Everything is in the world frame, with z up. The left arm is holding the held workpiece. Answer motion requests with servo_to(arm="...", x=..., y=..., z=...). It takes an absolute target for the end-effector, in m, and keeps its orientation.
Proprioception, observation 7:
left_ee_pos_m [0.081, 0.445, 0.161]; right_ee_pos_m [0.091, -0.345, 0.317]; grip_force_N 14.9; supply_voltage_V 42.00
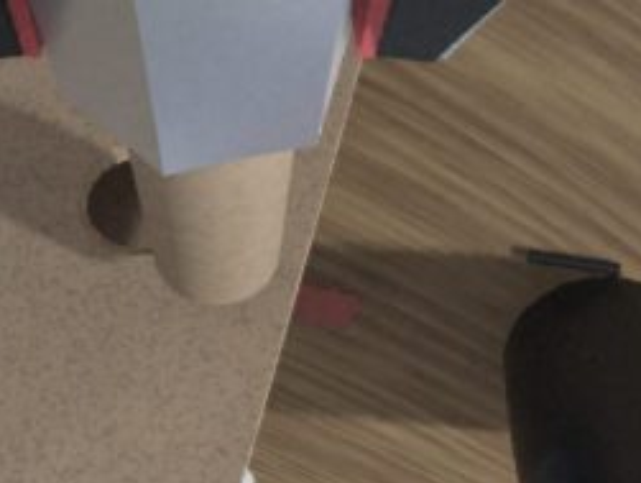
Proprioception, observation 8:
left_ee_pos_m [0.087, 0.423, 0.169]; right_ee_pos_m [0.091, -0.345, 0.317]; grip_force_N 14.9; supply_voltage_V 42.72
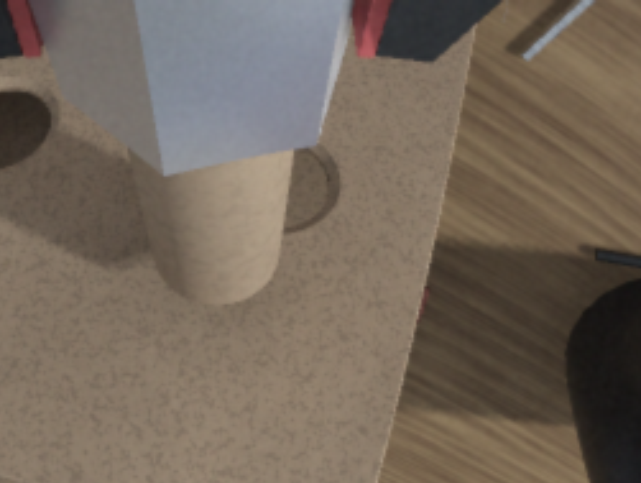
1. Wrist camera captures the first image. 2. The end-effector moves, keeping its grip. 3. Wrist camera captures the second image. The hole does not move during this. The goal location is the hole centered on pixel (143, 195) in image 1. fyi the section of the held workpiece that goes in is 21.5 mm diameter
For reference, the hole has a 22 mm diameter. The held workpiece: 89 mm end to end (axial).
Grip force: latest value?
14.9 N
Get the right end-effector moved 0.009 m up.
servo_to(arm="right", x=0.091, y=-0.345, z=0.326)
